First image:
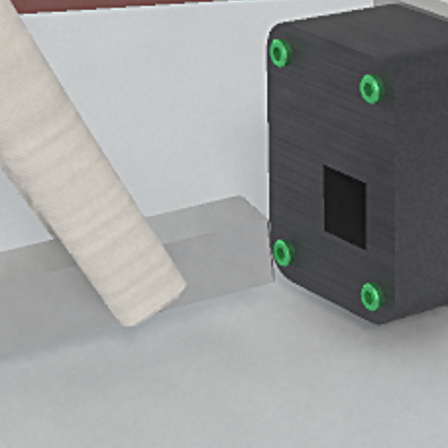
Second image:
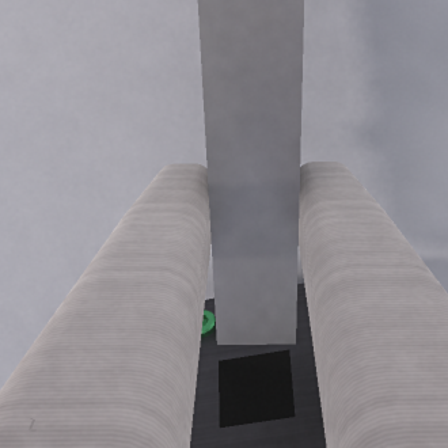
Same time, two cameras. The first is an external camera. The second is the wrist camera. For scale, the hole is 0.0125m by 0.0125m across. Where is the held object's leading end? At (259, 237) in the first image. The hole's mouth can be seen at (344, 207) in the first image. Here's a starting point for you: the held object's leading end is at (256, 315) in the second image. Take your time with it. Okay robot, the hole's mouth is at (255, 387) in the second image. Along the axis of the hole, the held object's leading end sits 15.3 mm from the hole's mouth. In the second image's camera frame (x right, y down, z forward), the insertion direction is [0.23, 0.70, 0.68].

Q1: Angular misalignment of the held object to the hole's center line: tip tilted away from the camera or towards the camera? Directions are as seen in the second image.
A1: Towards
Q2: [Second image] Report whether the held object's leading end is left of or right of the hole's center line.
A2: Right
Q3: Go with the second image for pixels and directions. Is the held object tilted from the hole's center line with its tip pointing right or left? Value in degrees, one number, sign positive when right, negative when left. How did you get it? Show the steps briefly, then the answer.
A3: Tip at (256, 315)
50 mm back along its center line: (251, 51)
If it were straight, that would be at (166, 85)
The difference has a component of 93.0 px right
At about 8.13 px/mm, that's 93.0 / 8.13 = 11.4 mm
Its tail end leans asin(11.4 / 50) = 13° that way, so its tip points left
Final answer: -13
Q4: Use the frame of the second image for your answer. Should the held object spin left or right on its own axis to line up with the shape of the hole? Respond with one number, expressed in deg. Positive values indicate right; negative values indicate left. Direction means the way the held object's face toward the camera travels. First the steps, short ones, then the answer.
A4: Across its tip, its midline runs from (221, 316) to (290, 315)
Matched to the hole, that would run from (221, 317) to (290, 314)
So it's rolled about 1° left
Final answer: 1
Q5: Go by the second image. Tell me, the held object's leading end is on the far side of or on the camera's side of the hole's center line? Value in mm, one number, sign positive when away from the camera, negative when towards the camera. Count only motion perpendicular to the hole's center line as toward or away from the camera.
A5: 2.1
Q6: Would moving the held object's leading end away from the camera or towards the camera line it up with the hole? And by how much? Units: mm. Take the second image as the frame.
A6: Towards, 2.1 mm
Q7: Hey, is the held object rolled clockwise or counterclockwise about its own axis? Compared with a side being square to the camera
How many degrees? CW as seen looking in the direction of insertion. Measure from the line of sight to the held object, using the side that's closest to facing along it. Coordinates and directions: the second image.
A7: 0 degrees
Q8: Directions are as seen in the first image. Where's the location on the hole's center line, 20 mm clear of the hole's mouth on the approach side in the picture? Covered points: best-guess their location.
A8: (247, 231)
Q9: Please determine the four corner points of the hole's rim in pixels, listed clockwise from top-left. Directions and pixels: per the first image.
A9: (323, 164), (366, 183), (366, 250), (324, 230)
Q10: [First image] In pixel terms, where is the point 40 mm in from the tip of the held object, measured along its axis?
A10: (27, 295)
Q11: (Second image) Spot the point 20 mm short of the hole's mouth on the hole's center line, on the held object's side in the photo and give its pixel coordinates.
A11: (226, 320)
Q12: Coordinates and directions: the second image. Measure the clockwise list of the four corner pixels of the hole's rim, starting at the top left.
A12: (218, 360), (289, 349), (295, 416), (219, 428)
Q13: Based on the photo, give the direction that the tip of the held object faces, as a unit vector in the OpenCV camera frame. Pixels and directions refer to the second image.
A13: [0.02, 0.78, 0.62]
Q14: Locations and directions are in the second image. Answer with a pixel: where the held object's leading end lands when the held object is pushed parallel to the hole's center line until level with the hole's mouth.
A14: (275, 366)
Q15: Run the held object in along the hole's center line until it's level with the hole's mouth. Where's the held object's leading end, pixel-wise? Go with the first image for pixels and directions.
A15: (332, 219)
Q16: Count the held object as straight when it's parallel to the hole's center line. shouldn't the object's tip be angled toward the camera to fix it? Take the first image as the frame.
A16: no
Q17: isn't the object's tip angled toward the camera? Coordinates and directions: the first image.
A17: yes
